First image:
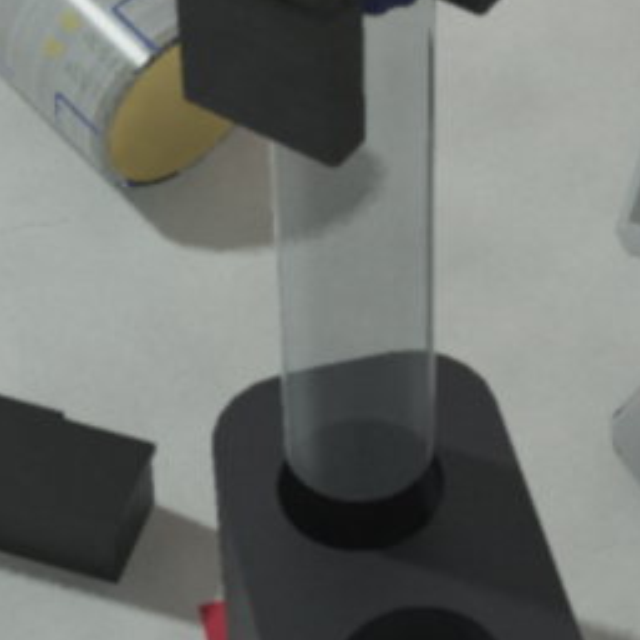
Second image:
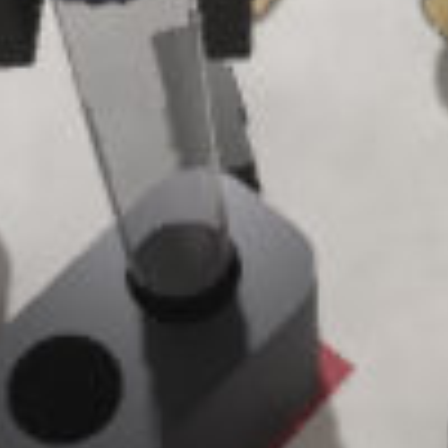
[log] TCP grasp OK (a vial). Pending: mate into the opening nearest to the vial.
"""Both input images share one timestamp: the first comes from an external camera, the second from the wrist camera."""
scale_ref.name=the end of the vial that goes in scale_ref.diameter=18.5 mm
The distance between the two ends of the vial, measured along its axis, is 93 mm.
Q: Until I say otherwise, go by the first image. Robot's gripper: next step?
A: It's lined up and straight, so push it straight in.
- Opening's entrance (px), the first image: (360, 483)
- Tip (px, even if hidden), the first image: (360, 447)
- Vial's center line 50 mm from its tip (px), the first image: (353, 162)
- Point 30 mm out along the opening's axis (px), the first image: (357, 324)
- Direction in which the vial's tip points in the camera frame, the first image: [-0.05, 0.75, 0.66]
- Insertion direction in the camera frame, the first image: [-0.05, 0.75, 0.66]
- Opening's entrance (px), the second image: (183, 271)
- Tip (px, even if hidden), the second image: (179, 252)
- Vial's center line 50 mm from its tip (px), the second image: (141, 85)
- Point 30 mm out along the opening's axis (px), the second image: (163, 184)
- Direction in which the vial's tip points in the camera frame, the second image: [-0.07, 0.41, 0.91]
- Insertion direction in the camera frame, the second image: [-0.07, 0.41, 0.91]
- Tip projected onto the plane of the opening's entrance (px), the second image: (183, 271)
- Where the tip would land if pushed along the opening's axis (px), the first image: (360, 483)
